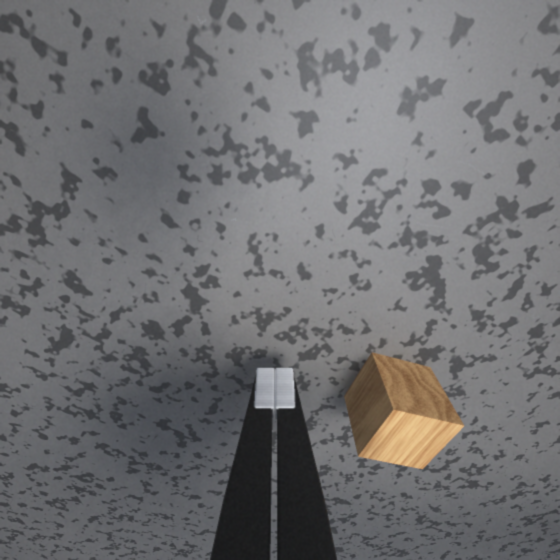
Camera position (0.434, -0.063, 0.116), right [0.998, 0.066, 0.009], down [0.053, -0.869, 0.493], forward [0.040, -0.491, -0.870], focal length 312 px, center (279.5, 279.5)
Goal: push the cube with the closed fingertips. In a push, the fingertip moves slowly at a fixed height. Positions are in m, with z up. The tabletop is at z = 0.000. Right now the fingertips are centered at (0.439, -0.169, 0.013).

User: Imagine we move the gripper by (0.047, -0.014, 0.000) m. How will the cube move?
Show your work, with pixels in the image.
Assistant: The push goes from (274, 372) to (370, 397).
In the image, it goes mostly right.
The center of mass is at (396, 409). Projected to the push's height, it's at (394, 403).
The push's line passes through the center of mass.
Pushing right, through the center of mass, slides it with almost no turn.
Answer: It slides along with almost no turn.
